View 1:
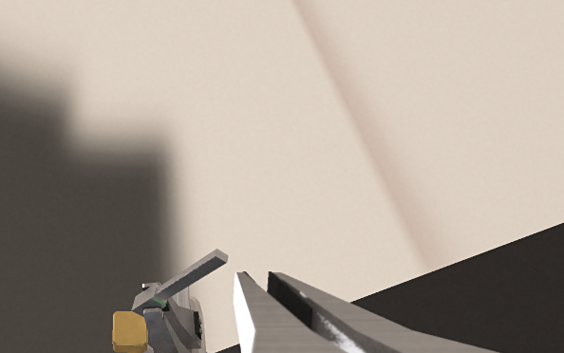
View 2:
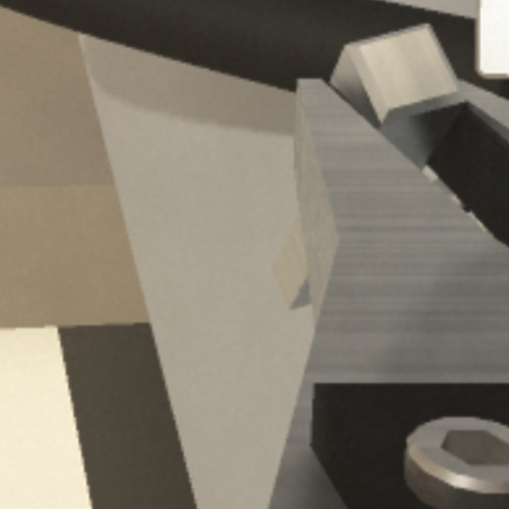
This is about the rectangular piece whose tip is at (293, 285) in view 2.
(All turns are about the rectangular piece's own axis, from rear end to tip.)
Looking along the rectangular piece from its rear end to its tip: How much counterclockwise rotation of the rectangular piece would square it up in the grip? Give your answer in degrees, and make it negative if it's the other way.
-15
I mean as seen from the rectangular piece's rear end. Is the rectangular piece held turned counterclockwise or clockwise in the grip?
counterclockwise
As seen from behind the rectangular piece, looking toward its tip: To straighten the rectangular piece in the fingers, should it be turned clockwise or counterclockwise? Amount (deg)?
clockwise, 15°
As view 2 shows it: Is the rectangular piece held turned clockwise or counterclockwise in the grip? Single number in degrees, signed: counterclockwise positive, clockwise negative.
+15
